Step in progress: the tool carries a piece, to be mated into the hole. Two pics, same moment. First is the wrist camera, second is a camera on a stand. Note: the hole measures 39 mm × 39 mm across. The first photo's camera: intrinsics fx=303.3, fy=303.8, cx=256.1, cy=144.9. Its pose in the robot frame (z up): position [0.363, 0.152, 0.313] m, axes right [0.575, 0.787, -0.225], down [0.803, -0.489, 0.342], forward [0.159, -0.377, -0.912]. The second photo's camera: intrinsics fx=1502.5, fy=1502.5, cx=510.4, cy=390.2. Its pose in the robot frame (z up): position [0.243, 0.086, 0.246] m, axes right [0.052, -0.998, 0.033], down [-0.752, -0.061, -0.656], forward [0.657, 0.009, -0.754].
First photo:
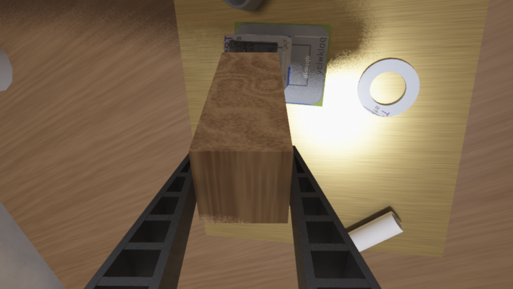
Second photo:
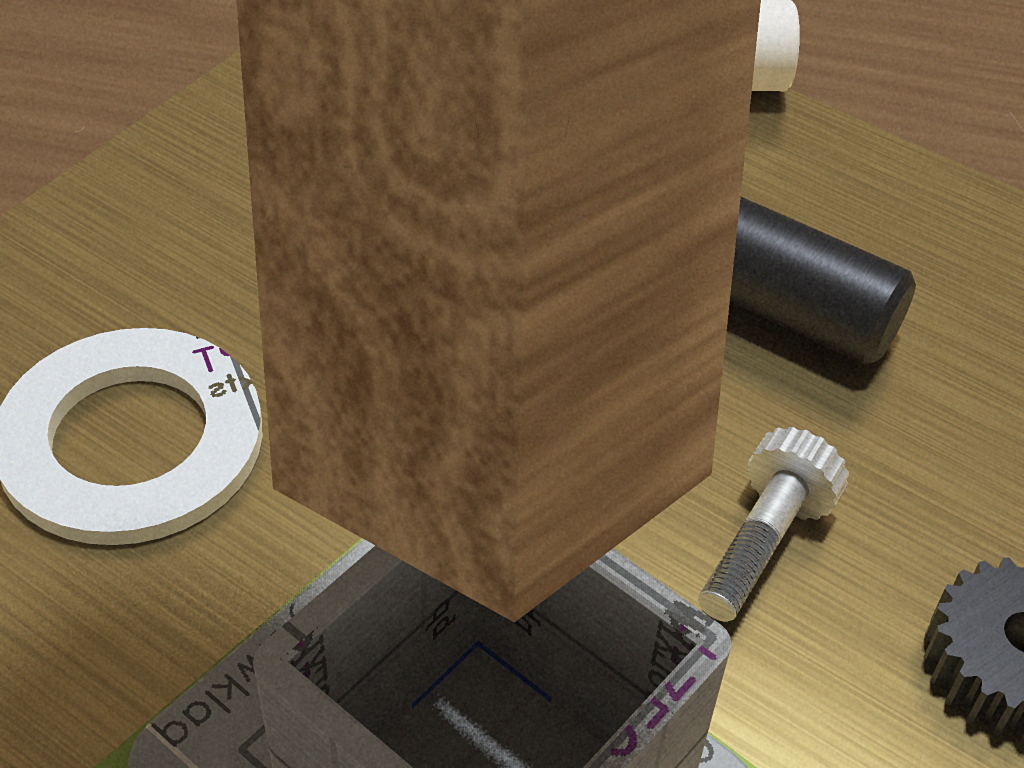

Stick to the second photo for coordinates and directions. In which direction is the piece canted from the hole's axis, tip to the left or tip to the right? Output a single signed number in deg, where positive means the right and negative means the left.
1
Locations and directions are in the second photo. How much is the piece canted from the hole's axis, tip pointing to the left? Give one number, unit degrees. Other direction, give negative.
-1
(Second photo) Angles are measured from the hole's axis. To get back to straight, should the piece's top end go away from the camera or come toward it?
Toward
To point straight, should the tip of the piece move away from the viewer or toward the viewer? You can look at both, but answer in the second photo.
away
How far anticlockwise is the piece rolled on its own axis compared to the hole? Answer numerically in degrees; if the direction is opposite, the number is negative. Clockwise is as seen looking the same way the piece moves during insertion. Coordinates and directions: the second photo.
1
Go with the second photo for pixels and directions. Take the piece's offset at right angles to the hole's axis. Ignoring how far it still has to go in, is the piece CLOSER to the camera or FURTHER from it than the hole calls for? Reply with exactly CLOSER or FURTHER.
FURTHER
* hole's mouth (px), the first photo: (252, 67)
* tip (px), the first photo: (250, 79)
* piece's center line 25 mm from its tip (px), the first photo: (249, 93)
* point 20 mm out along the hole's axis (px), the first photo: (245, 70)
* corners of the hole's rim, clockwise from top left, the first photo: (228, 40), (277, 42), (274, 93), (228, 89)
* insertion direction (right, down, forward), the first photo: [0.23, -0.34, 0.91]
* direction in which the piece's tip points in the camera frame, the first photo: [0.01, -0.56, 0.83]
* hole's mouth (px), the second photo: (494, 650)
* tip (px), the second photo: (494, 481)
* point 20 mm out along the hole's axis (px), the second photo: (498, 565)
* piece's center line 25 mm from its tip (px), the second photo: (497, 301)
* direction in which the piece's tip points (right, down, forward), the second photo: [-0.02, 0.86, 0.51]
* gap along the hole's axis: 27.0 mm
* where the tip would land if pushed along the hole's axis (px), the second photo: (490, 601)
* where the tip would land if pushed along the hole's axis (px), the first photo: (258, 74)
